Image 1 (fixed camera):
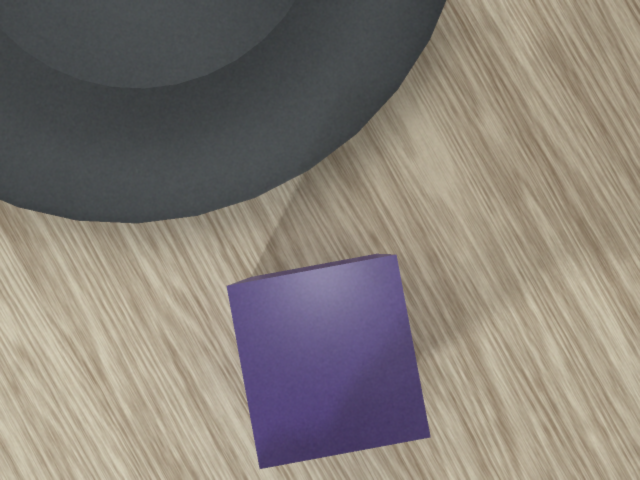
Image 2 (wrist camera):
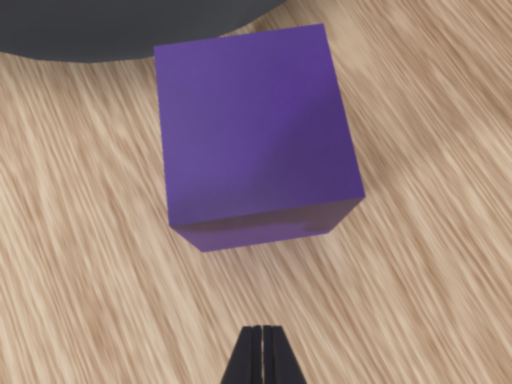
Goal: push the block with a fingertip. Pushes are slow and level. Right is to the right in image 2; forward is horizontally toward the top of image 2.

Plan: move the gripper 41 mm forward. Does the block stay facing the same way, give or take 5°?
Yes.
